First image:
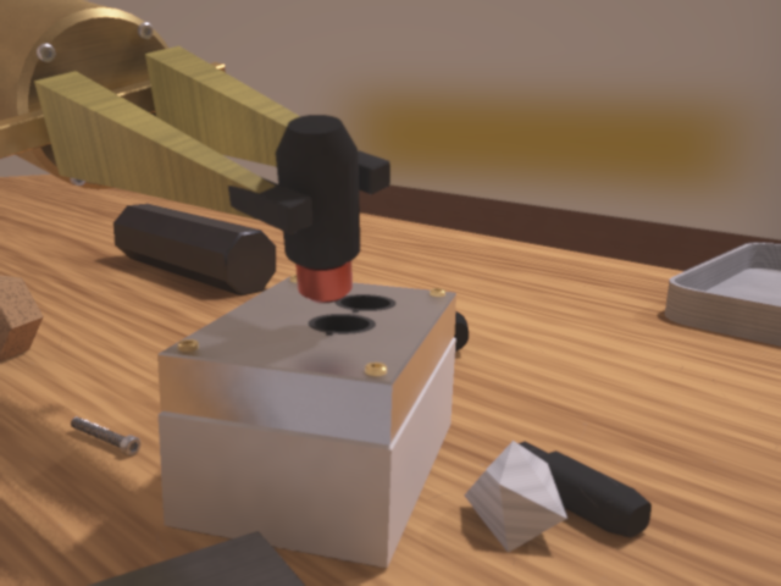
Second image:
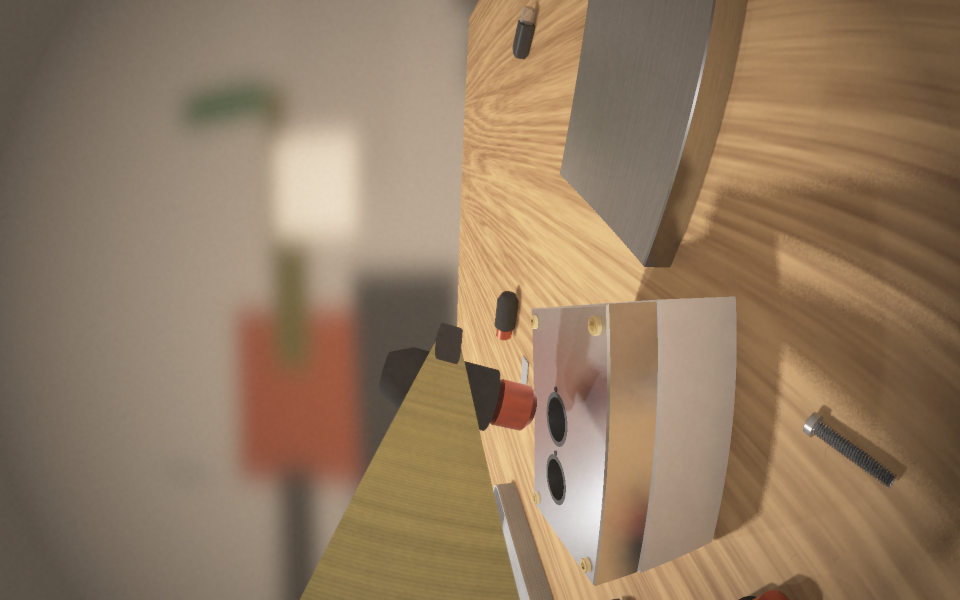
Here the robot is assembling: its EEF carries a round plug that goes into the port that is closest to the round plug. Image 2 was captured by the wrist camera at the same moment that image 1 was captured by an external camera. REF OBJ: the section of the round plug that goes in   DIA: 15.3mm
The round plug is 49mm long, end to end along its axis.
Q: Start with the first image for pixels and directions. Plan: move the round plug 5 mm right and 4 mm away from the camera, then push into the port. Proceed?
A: Not yet. Swing the round plug's tail end 3° right and 18° away from the camera, pivoting on its tip. Then make that move, and slide it straight in.
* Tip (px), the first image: [325, 292]
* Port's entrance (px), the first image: [342, 323]
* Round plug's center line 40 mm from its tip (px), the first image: [317, 157]
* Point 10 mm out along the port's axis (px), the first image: [342, 289]
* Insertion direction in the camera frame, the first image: [-0.03, 0.96, 0.27]
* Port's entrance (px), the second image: [556, 419]
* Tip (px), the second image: [530, 409]
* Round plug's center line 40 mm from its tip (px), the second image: [410, 379]
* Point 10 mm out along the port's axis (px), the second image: [528, 422]
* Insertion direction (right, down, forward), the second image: [0.98, -0.03, 0.18]
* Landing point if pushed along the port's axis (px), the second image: [559, 406]
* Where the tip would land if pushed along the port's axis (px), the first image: [325, 328]
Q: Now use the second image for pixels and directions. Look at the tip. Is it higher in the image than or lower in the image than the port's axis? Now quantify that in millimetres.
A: Higher, 4 mm
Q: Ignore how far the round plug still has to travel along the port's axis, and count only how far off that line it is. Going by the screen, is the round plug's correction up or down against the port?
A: The correction is down on the screen.
